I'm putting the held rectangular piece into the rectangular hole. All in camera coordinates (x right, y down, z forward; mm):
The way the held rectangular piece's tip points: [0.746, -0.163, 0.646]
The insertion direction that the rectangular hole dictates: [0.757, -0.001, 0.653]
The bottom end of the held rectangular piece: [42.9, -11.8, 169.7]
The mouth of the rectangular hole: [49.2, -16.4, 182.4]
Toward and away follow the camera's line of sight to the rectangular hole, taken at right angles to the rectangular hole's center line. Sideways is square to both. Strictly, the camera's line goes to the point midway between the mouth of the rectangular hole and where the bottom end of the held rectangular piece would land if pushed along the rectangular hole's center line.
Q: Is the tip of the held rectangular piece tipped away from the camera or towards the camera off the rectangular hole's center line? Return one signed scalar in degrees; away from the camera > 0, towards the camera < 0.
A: 1
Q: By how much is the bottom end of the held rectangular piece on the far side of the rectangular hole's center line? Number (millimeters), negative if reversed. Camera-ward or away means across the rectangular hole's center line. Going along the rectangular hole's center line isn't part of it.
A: -6.1
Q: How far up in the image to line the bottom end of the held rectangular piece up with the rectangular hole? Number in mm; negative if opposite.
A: 3.8
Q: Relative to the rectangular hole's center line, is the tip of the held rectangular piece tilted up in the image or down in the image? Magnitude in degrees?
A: up, 9°
